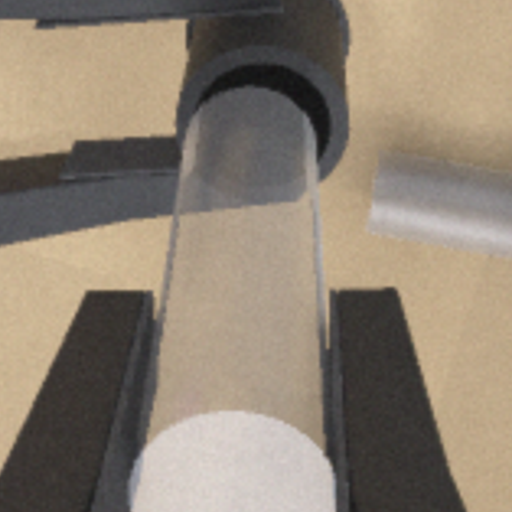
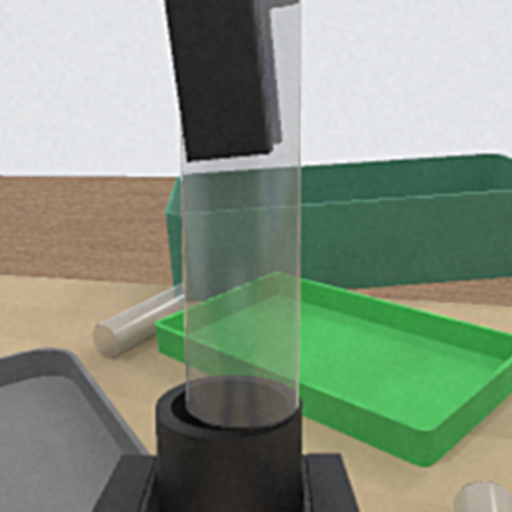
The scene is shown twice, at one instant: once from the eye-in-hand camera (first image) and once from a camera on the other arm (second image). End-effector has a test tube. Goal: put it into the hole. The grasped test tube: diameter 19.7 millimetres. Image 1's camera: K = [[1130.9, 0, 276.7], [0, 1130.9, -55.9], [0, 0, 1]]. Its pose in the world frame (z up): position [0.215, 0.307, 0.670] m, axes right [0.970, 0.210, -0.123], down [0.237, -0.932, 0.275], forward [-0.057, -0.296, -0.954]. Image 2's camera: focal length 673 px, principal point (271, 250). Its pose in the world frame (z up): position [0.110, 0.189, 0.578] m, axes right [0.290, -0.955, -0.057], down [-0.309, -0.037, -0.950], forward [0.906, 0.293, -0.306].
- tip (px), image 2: (243, 406)
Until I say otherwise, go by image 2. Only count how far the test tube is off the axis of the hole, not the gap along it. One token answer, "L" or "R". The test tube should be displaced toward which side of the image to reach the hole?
L
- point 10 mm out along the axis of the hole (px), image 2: (228, 350)
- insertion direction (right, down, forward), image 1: [0.02, -0.32, 0.95]
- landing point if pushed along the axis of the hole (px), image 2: (243, 408)
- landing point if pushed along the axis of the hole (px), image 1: (250, 142)
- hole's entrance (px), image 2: (229, 403)
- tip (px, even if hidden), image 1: (250, 143)
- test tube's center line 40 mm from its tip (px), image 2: (240, 180)
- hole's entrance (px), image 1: (262, 126)
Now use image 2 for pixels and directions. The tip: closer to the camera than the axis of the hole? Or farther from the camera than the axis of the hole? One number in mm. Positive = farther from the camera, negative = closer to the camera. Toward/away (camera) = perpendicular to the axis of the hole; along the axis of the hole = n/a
-2.2
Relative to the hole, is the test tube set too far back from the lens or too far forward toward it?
Too far forward toward the lens, 2.2 mm.
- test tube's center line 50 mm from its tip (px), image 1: (239, 365)
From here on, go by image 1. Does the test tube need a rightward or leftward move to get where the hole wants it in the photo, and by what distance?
Rightward, 1.6 mm
